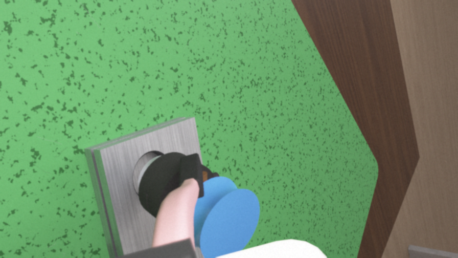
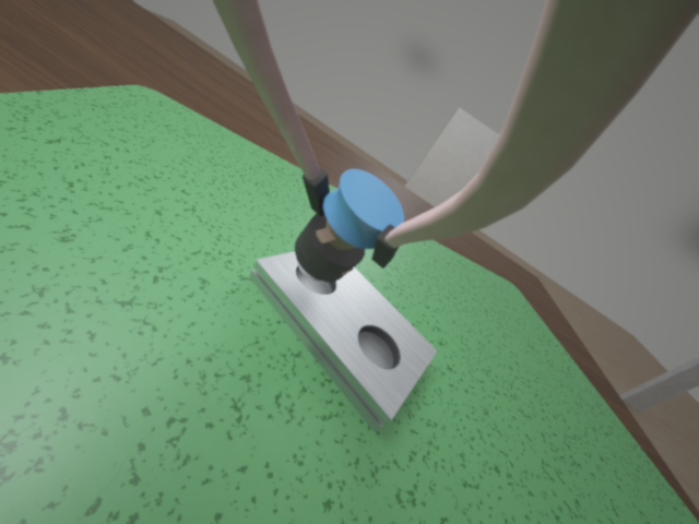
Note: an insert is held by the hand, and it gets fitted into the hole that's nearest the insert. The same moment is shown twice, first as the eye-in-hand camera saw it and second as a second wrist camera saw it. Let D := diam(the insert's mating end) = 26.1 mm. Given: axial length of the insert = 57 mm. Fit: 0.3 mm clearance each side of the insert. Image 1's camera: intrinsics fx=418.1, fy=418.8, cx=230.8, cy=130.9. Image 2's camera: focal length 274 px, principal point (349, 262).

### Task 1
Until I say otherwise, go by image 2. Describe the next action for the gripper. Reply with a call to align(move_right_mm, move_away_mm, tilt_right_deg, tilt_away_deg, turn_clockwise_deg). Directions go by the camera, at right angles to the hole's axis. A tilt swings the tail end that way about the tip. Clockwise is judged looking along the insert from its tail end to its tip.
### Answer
align(5.2, 4.5, -8, 15, 0)
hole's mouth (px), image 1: (153, 176)
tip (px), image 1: (158, 177)
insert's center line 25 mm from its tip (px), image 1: (187, 196)
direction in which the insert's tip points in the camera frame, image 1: [-0.67, -0.30, 0.68]
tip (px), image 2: (316, 262)
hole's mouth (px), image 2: (316, 277)
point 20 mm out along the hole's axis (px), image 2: (331, 254)
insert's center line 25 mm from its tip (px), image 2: (337, 238)
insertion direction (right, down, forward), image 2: [-0.49, 0.72, 0.50]
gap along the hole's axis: 12 mm
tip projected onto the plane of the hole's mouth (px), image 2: (307, 276)
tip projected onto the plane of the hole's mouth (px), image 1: (143, 175)
